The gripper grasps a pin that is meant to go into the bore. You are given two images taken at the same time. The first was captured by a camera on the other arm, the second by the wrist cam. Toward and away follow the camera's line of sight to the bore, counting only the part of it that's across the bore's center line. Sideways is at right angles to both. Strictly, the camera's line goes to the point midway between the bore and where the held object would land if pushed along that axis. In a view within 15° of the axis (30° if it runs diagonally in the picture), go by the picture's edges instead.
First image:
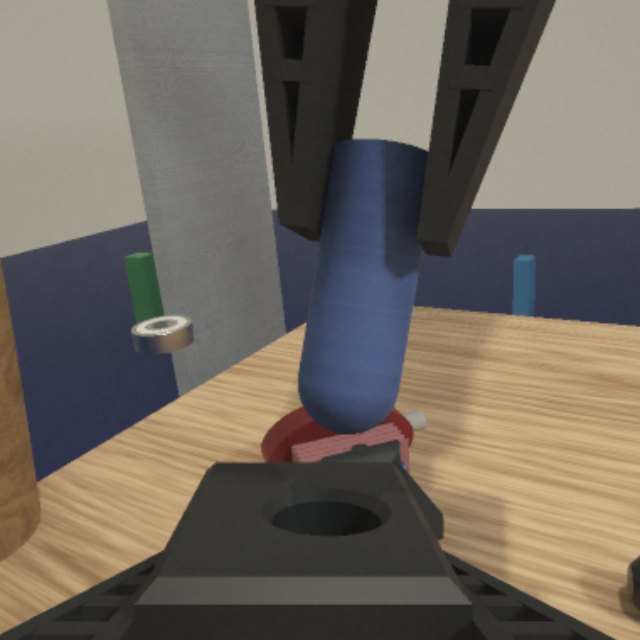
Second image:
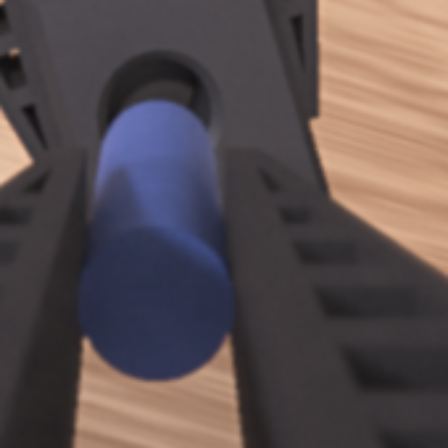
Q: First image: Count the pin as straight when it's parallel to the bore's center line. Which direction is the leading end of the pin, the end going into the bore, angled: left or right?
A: left
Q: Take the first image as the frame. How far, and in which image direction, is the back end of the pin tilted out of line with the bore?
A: 9° to the right
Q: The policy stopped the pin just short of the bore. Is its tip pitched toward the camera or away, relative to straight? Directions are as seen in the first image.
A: Its tip is pitched toward the camera.
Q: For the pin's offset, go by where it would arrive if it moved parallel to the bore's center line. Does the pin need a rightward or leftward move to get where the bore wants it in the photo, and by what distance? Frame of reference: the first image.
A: Leftward, 1.8 mm
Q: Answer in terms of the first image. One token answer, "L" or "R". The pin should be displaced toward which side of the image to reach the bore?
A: L
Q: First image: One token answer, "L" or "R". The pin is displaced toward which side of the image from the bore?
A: R
